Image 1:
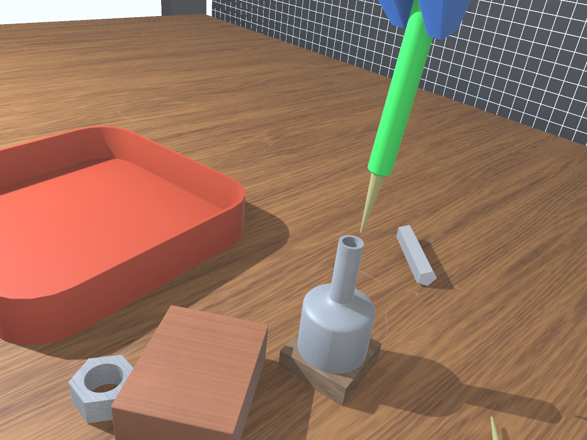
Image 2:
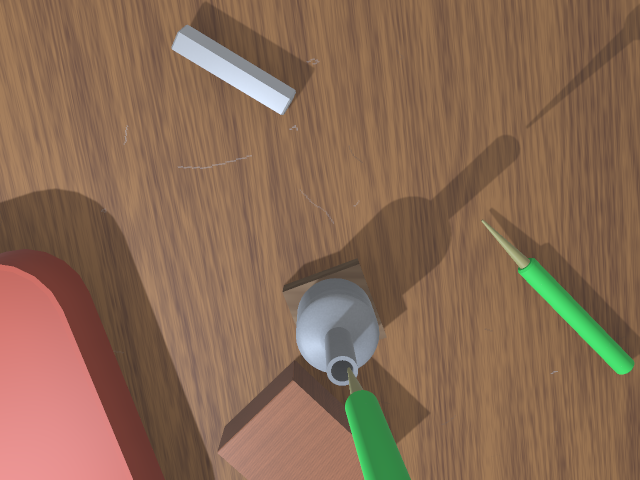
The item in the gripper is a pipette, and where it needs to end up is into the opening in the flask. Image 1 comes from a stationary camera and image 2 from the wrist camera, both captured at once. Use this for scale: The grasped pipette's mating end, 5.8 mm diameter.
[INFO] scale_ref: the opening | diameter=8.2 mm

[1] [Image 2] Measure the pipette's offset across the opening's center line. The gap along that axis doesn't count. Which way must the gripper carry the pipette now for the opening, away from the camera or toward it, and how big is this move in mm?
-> Away from the camera, 2.7 mm.

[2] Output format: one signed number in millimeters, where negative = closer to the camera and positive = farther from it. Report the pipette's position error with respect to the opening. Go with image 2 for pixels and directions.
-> -2.7

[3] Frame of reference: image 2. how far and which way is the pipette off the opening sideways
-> 2.4 mm right

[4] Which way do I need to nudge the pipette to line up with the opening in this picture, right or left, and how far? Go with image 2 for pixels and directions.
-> Left, 2.4 mm

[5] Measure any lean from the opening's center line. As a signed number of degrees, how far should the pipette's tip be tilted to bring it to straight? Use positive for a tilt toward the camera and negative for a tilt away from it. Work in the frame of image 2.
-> +2°

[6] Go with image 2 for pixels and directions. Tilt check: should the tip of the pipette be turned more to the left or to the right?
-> right
